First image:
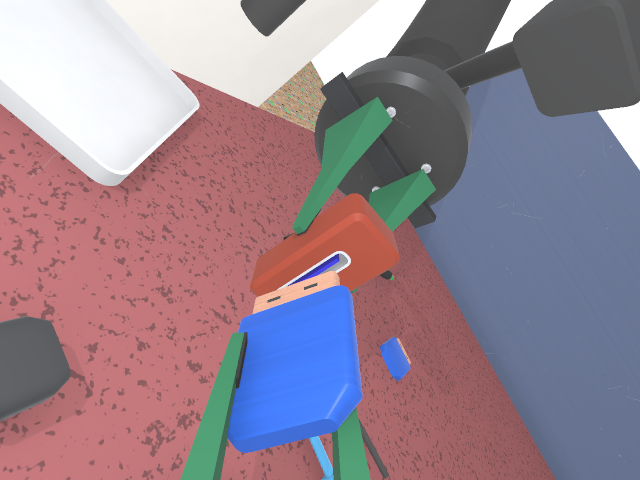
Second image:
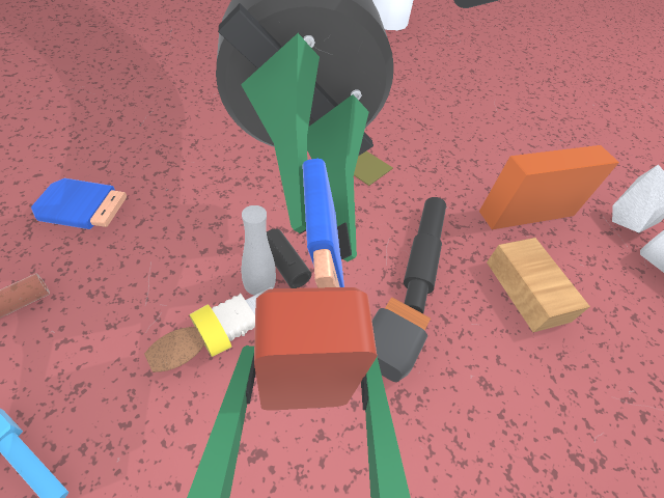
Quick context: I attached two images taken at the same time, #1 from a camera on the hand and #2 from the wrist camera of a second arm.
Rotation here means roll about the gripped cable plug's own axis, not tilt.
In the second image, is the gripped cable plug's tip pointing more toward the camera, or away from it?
Toward
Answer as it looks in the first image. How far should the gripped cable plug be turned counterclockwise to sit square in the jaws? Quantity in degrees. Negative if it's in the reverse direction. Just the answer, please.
-30
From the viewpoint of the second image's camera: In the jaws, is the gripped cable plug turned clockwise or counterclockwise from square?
Clockwise
